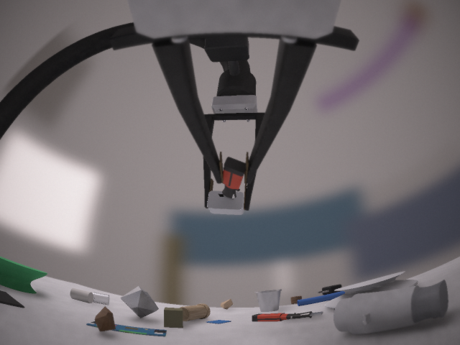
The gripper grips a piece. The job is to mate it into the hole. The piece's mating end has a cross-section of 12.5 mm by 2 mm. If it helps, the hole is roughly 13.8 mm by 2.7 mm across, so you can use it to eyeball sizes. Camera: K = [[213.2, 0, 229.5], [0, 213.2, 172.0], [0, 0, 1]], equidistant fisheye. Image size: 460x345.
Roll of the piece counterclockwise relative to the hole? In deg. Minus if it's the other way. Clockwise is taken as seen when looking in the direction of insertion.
-15.9

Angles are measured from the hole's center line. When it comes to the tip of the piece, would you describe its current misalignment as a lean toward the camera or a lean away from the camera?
Away

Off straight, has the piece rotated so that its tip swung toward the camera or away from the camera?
Away from the camera

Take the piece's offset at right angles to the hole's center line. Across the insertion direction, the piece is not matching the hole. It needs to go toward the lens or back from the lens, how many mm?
Back from the lens, 4.9 mm.

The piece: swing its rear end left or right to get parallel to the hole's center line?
Left

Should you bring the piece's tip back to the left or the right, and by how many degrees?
The right, 8.9°
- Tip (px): (228, 197)
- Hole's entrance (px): (224, 195)
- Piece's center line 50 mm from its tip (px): (232, 180)
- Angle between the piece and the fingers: 5.8 degrees
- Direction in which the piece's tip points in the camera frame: [-0.07, 0.41, 0.91]
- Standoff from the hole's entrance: 1.9 mm
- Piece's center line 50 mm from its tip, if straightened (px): (220, 173)
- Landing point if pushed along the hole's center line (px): (228, 198)
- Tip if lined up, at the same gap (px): (224, 194)
